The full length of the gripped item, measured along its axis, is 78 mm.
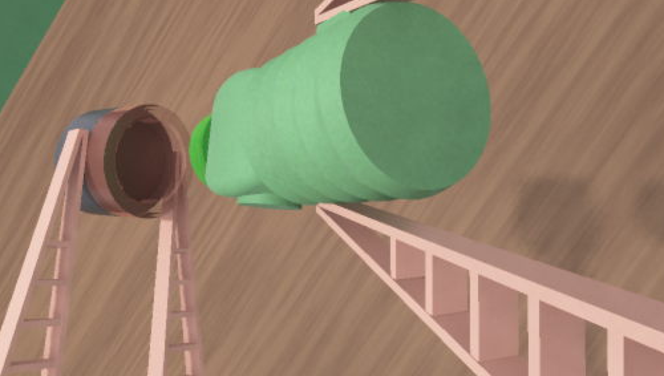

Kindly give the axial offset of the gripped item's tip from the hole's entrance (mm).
21 mm

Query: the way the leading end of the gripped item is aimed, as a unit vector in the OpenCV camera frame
[-0.45, 0.19, 0.87]

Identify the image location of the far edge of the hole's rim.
(184, 159)

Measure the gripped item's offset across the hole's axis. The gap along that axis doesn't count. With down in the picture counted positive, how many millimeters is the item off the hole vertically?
-2 mm

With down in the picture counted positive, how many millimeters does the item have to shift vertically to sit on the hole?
2 mm

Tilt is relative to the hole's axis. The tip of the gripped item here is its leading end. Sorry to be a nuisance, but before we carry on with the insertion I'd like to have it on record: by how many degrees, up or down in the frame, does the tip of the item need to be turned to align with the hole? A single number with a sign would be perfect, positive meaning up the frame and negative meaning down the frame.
+6°

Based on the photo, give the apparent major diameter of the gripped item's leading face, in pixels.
79 px

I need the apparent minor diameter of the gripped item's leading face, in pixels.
73 px

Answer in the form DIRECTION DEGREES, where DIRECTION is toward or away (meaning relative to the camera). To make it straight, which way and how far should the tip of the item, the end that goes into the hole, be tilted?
toward 25

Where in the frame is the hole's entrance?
(152, 160)

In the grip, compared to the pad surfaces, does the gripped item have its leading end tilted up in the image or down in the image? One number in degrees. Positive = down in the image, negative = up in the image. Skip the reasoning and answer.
10

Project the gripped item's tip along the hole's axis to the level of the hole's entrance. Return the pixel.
(175, 153)

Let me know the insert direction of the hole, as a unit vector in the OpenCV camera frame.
[-0.79, 0.08, 0.61]

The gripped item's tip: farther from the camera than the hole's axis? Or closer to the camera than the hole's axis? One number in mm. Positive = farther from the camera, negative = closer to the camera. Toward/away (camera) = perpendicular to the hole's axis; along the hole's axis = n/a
9

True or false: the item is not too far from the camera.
False

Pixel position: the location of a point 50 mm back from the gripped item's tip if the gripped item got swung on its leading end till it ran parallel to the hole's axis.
(395, 146)

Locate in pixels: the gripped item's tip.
(228, 151)

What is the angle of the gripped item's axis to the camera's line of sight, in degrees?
23°
